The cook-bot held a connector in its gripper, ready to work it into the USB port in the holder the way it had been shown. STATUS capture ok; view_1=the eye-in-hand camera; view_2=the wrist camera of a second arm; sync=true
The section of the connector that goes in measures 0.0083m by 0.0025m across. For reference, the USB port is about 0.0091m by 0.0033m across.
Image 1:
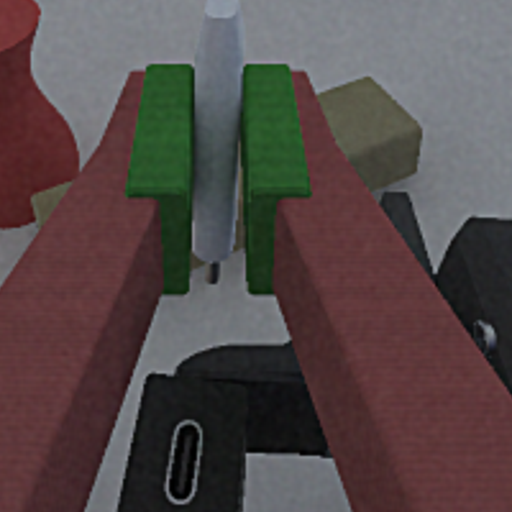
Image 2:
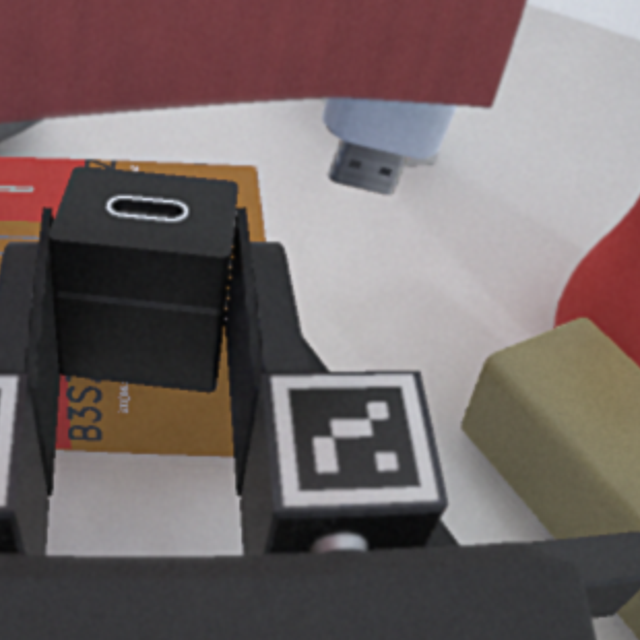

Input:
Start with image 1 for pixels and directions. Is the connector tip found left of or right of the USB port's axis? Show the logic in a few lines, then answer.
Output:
Tip at [213, 264], USB port at [184, 460]
Gap along the axis ≈ 7.2 mm
Pushed straight in, it lands at [214, 291]
Its miss has a component of 36.7 px right
Scale that way ≈ 6.5 px/mm
Offset = 36.7 / 6.5 = 5.6 mm
So: Right
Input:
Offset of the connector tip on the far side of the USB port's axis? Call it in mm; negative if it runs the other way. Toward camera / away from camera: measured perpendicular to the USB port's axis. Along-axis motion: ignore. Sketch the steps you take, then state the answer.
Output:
Image 1: tip at [213, 264], USB port at [184, 460]
Image 2: tip at [360, 184], USB port at [147, 208]
Let g be the gap along the axis, d the offset away from image 1's camera, and s the offset to the right in image 1
s ≈ 5.6 mm
In image 1 it looks 24.8 mm out along the axis: 0.39 g + 0.92 d - 0.06 s = 24.8
In image 2 it looks 3.5 mm out along the axis: 0.81 g + 0.04 d - 0.59 s = 3.5
Solving: g = 7.2 mm, d = 24.3 mm
So: 24.3
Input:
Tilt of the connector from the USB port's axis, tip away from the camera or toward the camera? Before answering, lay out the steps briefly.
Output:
If it were straight, the connector would be seen about 35° from end-on
It's seen about 44° from end-on
Its rear end leans 44 - 35 = 9° away from the camera, so its tip points toward the camera
So: Toward
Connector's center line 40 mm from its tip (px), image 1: [220, 50]
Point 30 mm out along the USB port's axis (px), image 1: [175, 332]
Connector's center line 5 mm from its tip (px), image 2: [374, 149]
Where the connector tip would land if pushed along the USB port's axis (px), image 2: [351, 233]
